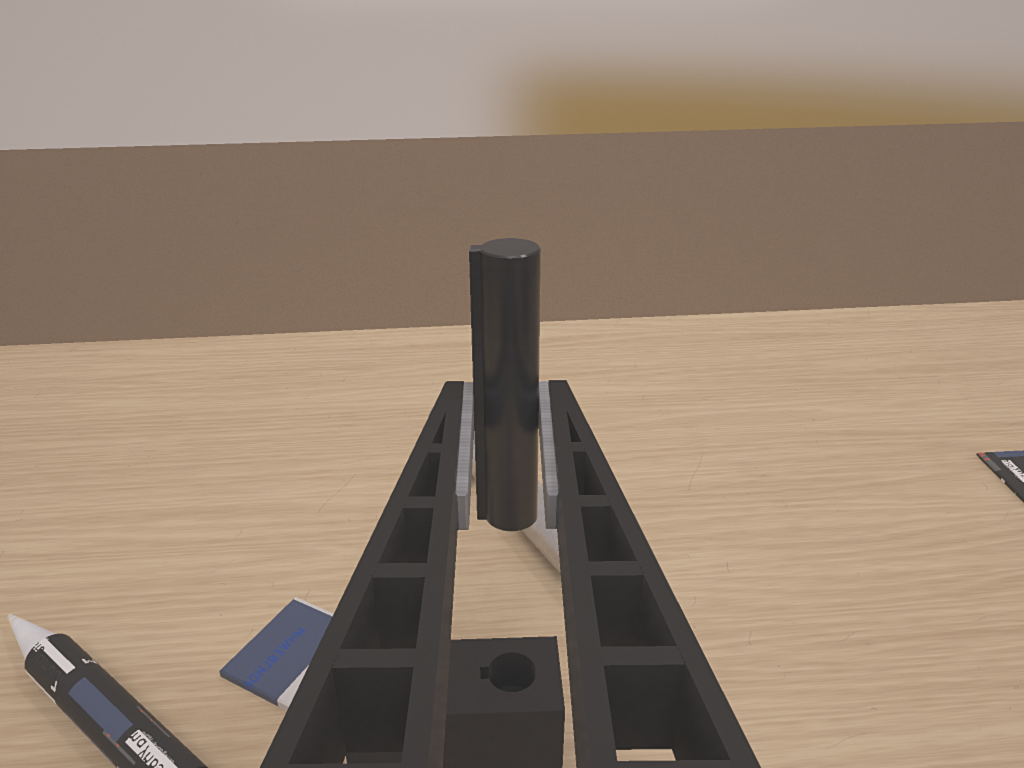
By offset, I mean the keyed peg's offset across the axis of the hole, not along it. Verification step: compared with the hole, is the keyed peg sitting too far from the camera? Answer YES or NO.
YES
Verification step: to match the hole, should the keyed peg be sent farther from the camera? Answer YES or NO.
NO
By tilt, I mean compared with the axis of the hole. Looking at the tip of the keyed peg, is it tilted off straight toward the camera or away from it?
Toward
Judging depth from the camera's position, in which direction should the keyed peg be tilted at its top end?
Toward the camera's position
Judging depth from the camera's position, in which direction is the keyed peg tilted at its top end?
Away from the camera's position
